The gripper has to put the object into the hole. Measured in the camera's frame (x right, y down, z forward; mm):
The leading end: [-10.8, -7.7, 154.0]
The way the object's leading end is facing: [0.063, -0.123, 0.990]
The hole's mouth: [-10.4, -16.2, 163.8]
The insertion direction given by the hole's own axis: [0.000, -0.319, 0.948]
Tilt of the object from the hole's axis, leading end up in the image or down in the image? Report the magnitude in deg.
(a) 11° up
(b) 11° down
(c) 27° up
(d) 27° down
b
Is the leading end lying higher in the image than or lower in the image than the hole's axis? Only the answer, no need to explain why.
Lower
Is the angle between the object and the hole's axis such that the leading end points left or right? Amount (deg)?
Right, 4°
